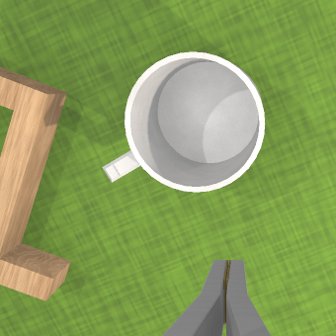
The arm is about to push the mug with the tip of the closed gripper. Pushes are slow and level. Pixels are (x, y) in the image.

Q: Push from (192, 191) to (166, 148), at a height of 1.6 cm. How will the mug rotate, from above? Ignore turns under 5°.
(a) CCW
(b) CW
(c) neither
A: b
